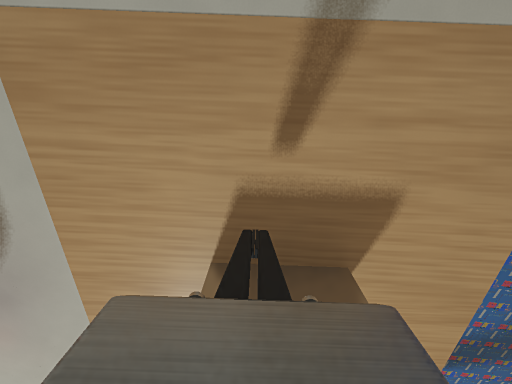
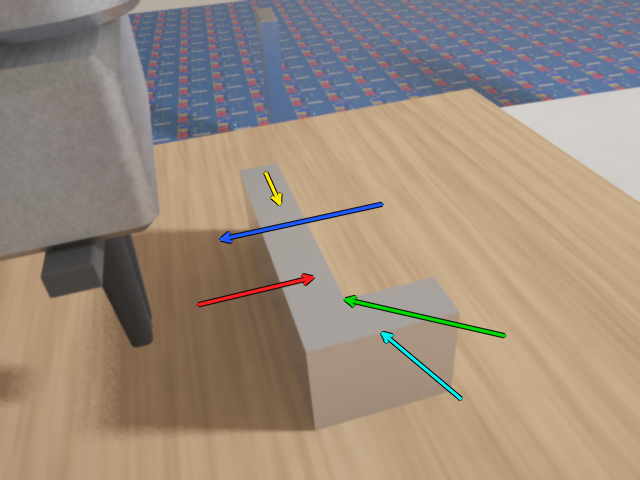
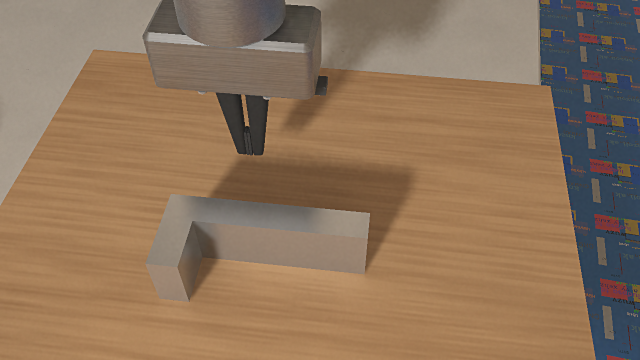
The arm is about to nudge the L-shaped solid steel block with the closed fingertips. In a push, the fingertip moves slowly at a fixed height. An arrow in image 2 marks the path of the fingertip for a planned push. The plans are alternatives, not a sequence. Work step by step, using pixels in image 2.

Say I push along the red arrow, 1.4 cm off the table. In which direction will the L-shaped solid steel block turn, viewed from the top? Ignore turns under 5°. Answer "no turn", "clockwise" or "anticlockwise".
Center of mass: (312, 287)
Path: (199, 304) to (311, 277)
Looking along the push, its line passes 1.0 cm left of the center of mass.
Pushing on the left turns it clockwise.
Answer: clockwise

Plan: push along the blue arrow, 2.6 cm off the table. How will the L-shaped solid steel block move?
Center of mass: (312, 287)
Path: (381, 204) to (221, 239)
Looking along the push, its line passes 2.9 cm right of the center of mass.
Pushing on the right turns it counterclockwise.
Answer: It slides, and turns counterclockwise by about 30° (seen from above).
